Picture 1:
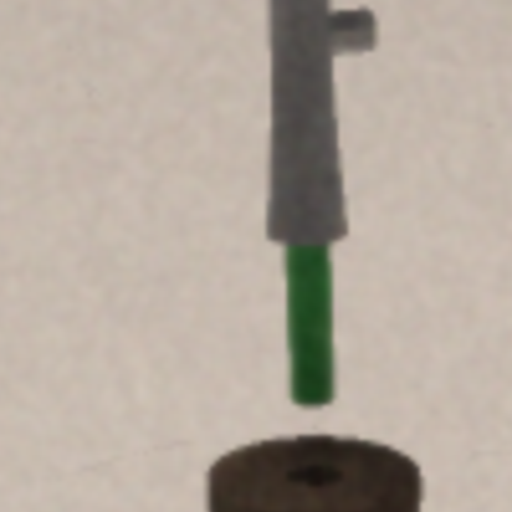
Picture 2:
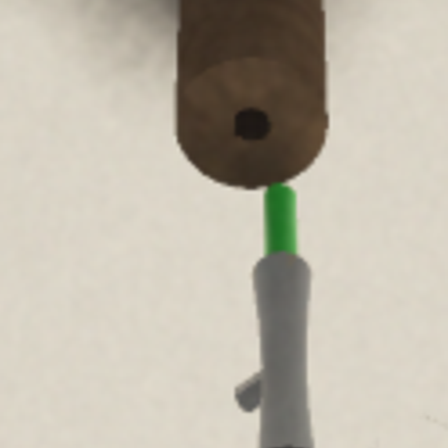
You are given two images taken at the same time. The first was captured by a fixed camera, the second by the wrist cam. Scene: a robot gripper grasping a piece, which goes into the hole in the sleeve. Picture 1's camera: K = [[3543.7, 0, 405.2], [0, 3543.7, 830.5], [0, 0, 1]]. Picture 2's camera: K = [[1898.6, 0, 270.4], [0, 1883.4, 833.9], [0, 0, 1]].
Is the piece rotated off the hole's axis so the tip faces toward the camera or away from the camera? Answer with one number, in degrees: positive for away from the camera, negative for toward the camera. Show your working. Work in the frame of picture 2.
If it were straight, the piece would be seen about 38° from end-on
It's seen about 36° from end-on
Its rear end leans 38 - 36 = 2° toward the camera, so its tip points away from the camera
Answer: +2
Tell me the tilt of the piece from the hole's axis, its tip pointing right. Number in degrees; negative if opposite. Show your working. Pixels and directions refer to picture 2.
Tip at (279, 196)
30 mm back along its center line: (284, 385)
If it were straight, that would be at (282, 394)
The difference has a component of 2.2 px right
At about 10.27 px/mm, that's 2.2 / 10.27 = 0.2 mm
Its rear end leans asin(0.2 / 30) = 0° that way
Answer: 0
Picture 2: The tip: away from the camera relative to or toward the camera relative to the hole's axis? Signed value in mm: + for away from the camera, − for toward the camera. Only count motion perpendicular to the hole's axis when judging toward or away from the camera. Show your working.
Picture 2: tip at (279, 196), hole at (251, 125)
Picture 1: tip at (312, 398), hole at (314, 474)
Let g be the gap along the axis, d the offset away from picture 2's camera, and s the offset to the right in picture 2
s ≈ 3.0 mm
In picture 2 it looks 7.1 mm out along the axis: 0.59 g + 0.81 d - 0.01 s = 7.1
In picture 1 it looks 5.8 mm out along the axis: 0.93 g + 0.34 d + 0.15 s = 5.8
Solving: g = 3.5 mm, d = 6.3 mm
Answer: +6.3
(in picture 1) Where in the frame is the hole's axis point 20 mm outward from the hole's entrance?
(312, 217)
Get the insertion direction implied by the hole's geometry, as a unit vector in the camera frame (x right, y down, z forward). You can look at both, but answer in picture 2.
[-0.01, -0.84, 0.55]
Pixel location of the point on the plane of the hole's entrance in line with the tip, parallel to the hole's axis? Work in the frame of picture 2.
(279, 175)
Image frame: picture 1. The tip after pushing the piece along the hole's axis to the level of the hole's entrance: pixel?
(312, 440)
